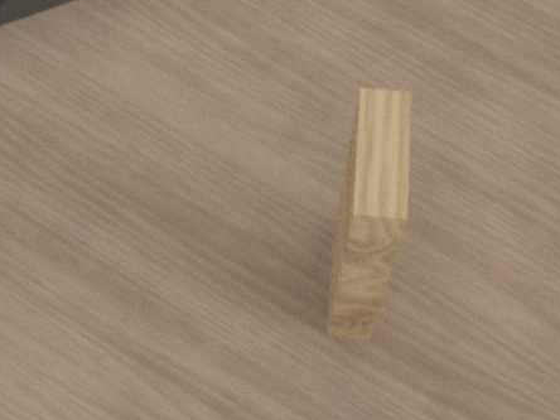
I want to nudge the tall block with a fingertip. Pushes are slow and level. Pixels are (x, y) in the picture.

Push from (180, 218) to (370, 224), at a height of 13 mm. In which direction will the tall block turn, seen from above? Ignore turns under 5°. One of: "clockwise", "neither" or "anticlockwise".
clockwise
